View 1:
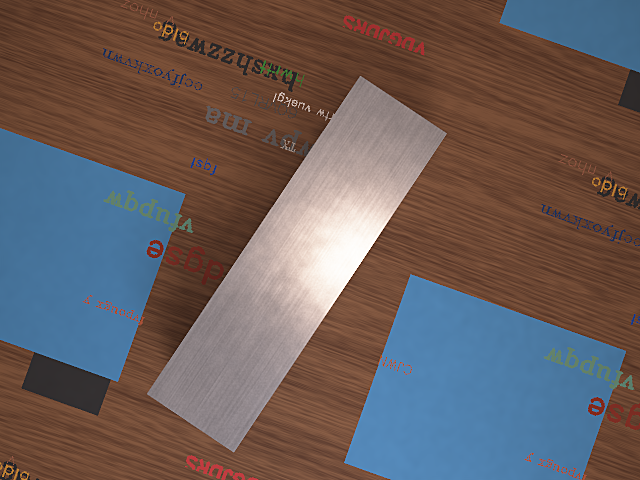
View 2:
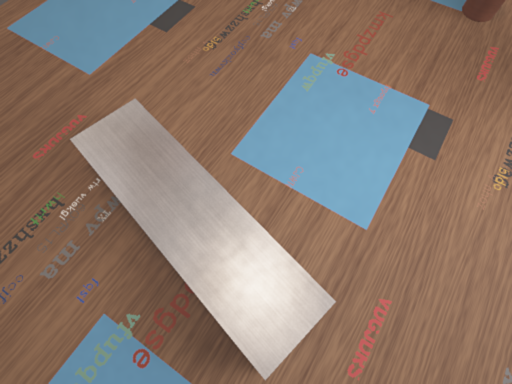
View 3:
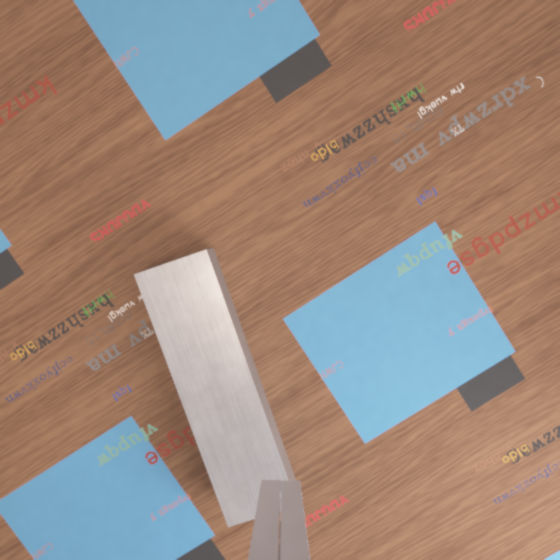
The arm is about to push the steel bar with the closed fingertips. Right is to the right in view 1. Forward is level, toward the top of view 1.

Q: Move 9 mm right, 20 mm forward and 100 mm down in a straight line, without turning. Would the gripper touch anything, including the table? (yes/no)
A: no
